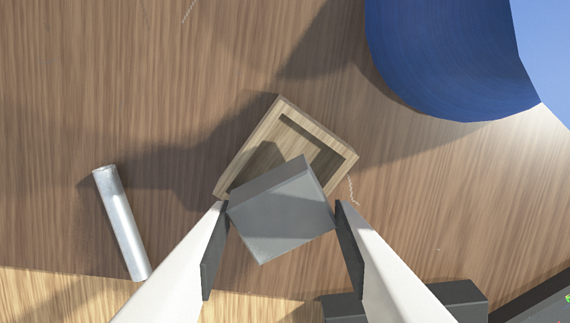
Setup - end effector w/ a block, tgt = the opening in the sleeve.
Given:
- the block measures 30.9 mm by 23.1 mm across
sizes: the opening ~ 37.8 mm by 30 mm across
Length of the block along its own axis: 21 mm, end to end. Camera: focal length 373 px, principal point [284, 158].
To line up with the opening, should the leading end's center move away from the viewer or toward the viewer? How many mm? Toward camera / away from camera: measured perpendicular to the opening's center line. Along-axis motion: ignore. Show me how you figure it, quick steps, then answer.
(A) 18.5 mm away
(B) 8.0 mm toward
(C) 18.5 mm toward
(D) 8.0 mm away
Leading end at [281, 196], opening at [285, 175]
Gap along the axis ≈ 1.3 mm
Pushed straight in, it lands at [281, 195]
Its miss has a component of 19.5 px away from the viewer
Scale that way ≈ 2.45 px/mm
Offset = 19.5 / 2.45 = 8.0 mm
Final answer: B

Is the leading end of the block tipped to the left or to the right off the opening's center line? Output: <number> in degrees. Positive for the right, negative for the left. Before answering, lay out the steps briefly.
Leading end at [281, 196]
20 mm back along its center line: [282, 218]
If it were straight, that would be at [281, 218]
The difference has a component of 0.8 px to the right
At about 3.0 px/mm, that's 0.8 / 3.0 = 0.3 mm
Its back end leans asin(0.3 / 20) = 1° that way, so its leading end points to the left
Final answer: -1

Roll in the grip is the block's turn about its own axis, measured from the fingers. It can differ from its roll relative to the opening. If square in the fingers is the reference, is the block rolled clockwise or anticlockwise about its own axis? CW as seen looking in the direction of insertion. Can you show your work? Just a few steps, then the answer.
Across its leading end, its midline runs from [248, 213] to [314, 179]
Square in the fingers, that would run from [243, 196] to [318, 196]
So it's rolled about 28° anticlockwise
Final answer: Anticlockwise

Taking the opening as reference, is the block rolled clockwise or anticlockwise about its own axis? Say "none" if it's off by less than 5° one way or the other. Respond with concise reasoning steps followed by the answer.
Across its leading end, its midline runs from [248, 213] to [314, 179]
Matched to the opening, that would run from [259, 224] to [303, 167]
So it's rolled about 26° clockwise
Final answer: Clockwise

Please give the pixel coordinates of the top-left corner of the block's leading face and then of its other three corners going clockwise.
[234, 190], [301, 155], [326, 202], [261, 234]

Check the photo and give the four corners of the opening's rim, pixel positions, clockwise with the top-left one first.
[282, 112], [346, 159], [287, 232], [224, 191]

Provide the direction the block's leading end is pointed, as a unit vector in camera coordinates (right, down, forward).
[-0.03, -0.27, 0.96]
